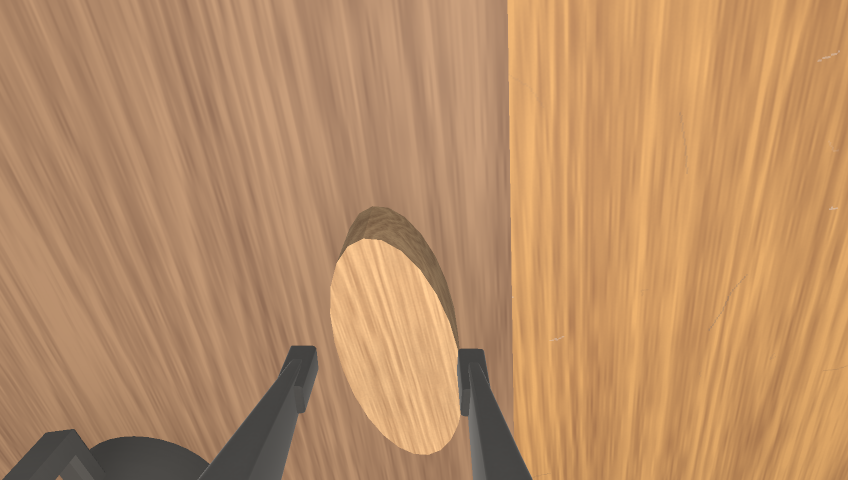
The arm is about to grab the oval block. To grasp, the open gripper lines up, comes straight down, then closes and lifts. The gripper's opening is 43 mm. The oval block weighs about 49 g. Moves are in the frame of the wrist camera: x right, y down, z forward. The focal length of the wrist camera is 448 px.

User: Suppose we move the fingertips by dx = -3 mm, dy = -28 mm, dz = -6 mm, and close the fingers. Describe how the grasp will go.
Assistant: The fingers miss it, and close on air.

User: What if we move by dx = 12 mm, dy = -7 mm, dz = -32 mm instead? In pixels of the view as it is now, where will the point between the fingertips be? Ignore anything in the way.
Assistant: (426, 364)

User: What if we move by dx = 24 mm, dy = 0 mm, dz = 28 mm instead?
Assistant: (459, 338)
